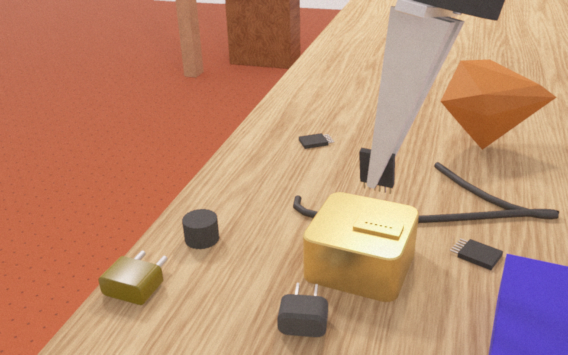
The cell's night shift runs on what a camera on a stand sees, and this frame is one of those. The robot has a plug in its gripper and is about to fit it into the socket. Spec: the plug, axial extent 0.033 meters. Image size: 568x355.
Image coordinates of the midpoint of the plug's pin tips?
(377, 190)
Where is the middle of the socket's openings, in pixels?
(378, 225)
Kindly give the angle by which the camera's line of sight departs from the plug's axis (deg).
46
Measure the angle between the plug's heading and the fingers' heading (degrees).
28
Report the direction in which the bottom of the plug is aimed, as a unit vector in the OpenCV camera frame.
[0.11, 0.73, 0.67]
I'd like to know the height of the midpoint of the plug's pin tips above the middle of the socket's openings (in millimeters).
33.1
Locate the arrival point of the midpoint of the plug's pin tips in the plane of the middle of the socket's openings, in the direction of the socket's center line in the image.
(374, 231)
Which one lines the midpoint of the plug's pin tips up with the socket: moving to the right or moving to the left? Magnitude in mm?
2.4 mm right
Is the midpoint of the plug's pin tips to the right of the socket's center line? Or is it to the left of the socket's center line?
Left
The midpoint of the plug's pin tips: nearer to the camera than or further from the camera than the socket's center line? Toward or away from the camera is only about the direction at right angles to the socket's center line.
Nearer
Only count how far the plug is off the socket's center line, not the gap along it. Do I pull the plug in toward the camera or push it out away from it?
Push it out away from the camera, 8.3 mm.
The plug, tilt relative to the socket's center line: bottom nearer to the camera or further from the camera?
Further
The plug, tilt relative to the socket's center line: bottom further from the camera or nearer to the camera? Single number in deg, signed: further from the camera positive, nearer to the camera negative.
13
